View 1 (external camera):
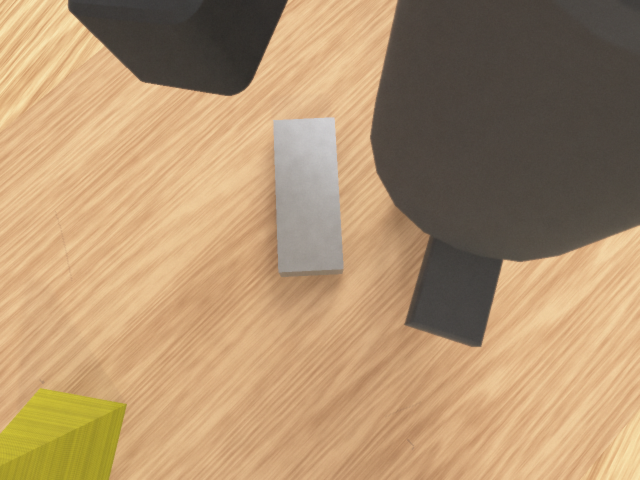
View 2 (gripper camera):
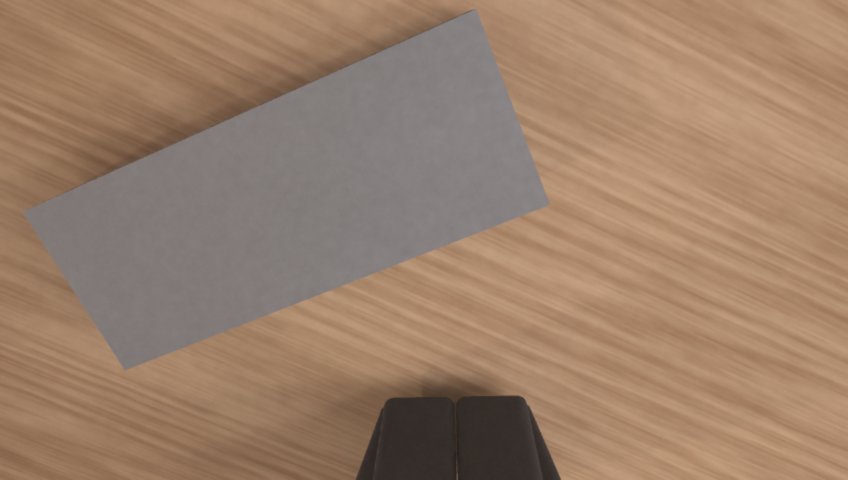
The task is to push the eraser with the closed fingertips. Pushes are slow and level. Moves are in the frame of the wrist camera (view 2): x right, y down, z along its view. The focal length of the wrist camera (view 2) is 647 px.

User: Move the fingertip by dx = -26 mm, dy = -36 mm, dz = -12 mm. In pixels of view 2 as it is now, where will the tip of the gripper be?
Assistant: (254, 198)

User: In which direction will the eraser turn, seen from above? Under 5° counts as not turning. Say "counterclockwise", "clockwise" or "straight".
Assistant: clockwise
